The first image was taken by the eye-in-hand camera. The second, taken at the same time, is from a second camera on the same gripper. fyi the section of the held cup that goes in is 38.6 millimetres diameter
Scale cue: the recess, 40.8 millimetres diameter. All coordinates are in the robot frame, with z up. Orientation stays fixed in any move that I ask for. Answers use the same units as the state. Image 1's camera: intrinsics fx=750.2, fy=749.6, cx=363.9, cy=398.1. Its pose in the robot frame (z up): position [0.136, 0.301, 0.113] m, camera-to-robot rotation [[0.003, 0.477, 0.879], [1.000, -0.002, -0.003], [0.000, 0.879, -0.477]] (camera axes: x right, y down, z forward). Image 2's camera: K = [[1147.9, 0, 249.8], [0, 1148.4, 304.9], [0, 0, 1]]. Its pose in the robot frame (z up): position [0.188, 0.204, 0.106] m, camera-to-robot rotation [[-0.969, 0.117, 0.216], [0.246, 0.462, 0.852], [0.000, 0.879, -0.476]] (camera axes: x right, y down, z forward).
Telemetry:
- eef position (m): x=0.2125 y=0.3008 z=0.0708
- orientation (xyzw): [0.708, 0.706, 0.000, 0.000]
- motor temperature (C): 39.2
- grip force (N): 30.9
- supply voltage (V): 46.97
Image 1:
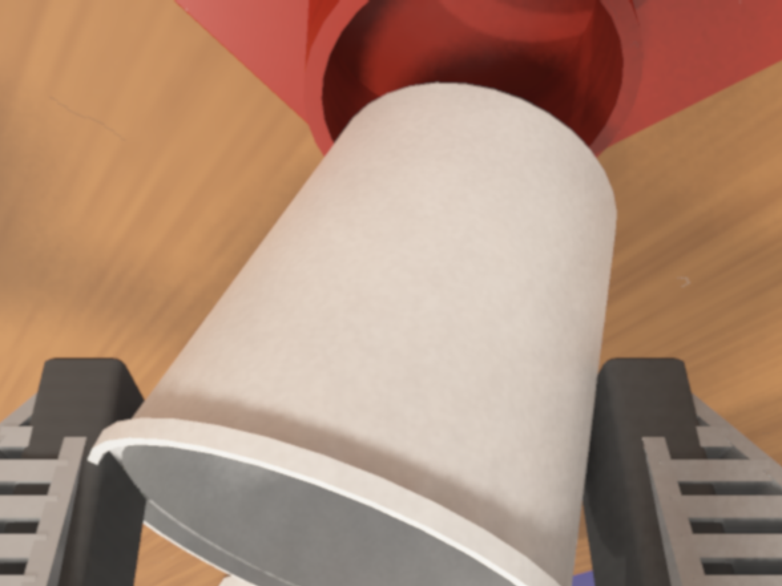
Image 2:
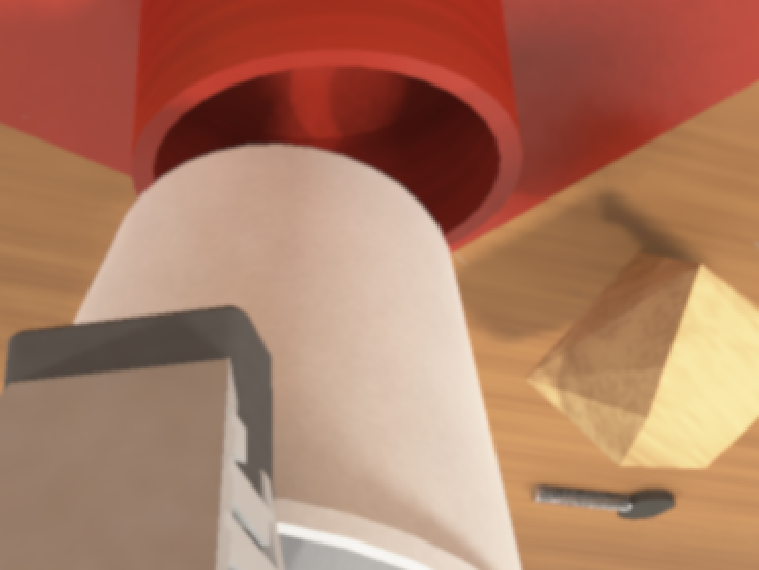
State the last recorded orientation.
[0.708, 0.706, 0.000, 0.000]
